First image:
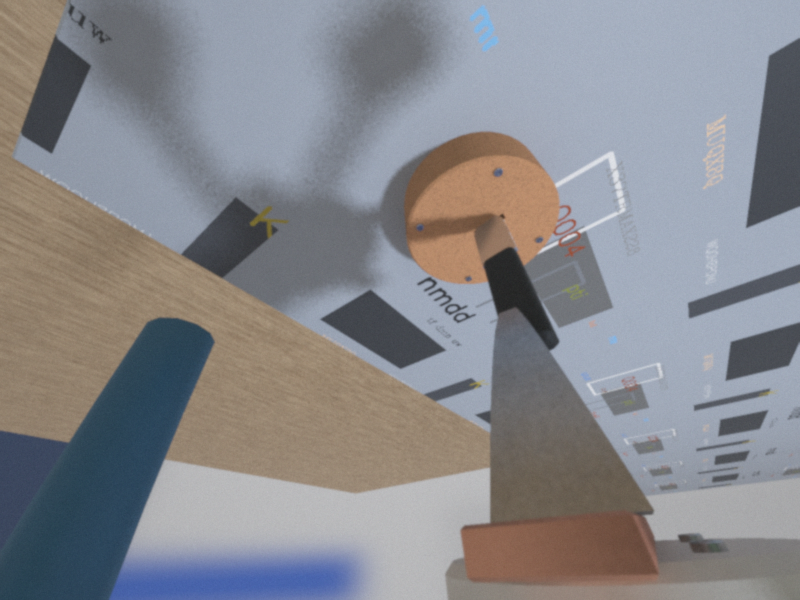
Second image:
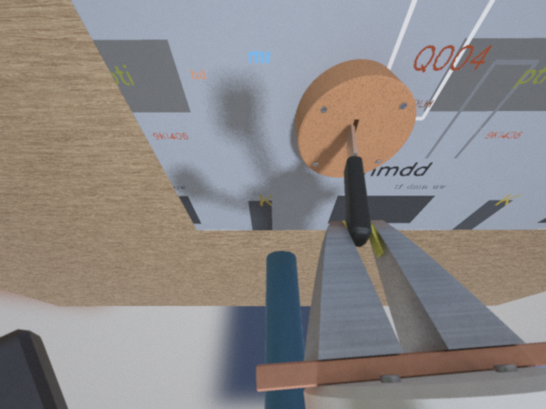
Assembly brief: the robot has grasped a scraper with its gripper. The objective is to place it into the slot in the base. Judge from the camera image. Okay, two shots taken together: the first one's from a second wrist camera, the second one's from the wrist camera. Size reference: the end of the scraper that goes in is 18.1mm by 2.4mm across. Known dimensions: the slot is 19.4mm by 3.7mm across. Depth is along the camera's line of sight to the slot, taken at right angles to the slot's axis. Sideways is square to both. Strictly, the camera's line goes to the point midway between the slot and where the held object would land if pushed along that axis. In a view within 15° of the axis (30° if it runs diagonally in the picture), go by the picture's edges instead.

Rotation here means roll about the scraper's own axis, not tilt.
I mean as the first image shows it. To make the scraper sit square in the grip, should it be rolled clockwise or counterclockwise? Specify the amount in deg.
6° clockwise
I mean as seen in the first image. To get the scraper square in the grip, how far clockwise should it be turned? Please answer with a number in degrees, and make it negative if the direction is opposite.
6
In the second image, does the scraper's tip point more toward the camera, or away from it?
away
